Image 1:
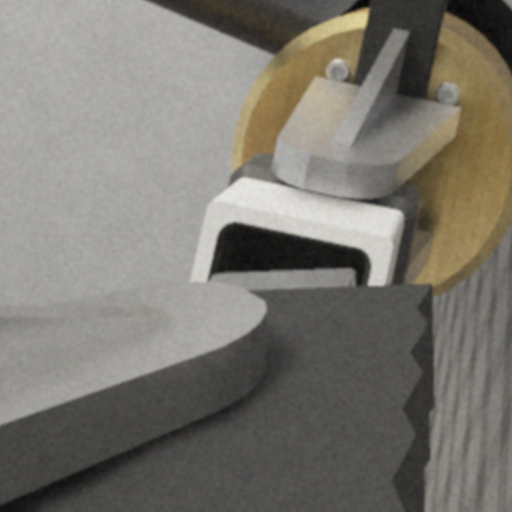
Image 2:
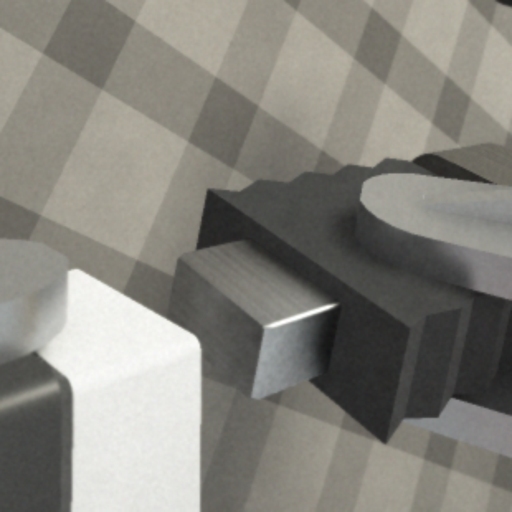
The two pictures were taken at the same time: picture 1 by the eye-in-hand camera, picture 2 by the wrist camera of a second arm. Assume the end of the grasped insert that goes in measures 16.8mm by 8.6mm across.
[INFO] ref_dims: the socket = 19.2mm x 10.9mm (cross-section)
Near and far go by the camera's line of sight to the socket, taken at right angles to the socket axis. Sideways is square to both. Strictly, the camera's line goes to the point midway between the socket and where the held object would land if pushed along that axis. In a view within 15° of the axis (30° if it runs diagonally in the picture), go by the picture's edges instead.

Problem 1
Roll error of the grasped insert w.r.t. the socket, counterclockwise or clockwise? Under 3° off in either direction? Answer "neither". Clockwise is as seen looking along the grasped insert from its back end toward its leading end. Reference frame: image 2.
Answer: counterclockwise
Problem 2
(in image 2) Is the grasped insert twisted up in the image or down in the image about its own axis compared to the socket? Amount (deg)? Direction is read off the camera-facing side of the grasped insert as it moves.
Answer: down, 13°
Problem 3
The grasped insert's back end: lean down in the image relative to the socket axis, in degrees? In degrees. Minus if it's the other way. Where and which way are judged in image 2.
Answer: 1
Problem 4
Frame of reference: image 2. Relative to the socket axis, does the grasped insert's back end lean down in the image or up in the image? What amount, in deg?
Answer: down, 1°
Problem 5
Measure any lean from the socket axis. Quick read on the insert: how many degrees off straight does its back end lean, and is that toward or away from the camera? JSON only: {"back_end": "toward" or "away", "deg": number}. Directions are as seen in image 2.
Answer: {"back_end": "away", "deg": 4}
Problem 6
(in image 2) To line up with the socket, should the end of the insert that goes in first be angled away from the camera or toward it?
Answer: away
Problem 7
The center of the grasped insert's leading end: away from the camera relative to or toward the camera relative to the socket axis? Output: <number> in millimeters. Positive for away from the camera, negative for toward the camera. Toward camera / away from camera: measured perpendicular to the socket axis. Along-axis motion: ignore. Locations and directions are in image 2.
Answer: 1.2
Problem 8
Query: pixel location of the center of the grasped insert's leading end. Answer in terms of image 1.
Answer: (286, 305)
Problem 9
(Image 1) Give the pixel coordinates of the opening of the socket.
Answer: (287, 282)
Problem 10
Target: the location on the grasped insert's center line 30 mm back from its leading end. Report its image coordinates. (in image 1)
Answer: (212, 460)
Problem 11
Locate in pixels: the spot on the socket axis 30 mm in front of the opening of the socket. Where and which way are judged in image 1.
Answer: (209, 392)
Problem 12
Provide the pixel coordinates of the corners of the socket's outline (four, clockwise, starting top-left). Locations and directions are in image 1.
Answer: (226, 226), (367, 256), (349, 339), (207, 309)
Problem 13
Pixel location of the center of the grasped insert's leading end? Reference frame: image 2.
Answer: (212, 324)
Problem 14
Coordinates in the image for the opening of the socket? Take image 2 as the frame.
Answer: (129, 385)
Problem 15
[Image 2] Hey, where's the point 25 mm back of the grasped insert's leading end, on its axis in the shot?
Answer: (362, 278)
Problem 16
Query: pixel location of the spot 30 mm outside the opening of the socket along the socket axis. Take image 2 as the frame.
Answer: (346, 307)
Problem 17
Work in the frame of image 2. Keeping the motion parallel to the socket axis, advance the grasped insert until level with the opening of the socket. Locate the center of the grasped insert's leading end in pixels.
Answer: (117, 355)
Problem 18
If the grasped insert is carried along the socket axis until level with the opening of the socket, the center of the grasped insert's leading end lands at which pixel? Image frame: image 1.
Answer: (309, 270)
